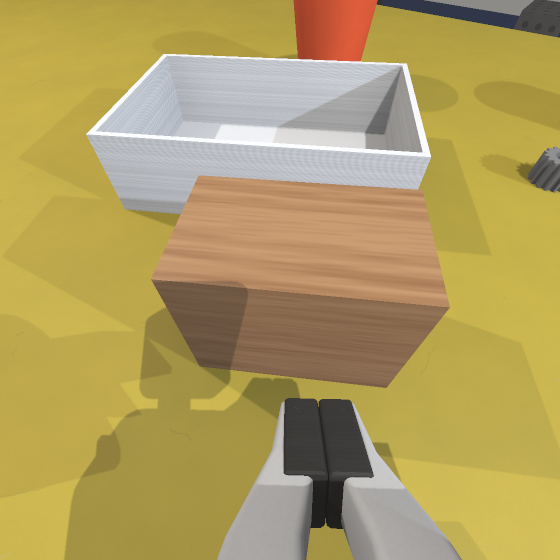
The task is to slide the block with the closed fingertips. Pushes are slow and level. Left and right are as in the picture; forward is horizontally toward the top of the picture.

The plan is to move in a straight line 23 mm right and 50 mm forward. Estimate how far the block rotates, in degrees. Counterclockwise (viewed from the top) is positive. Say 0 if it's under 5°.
24

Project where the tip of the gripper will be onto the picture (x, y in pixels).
[363, 290]

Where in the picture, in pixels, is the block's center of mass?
[298, 288]

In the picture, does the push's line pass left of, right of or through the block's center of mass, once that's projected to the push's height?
Right of it
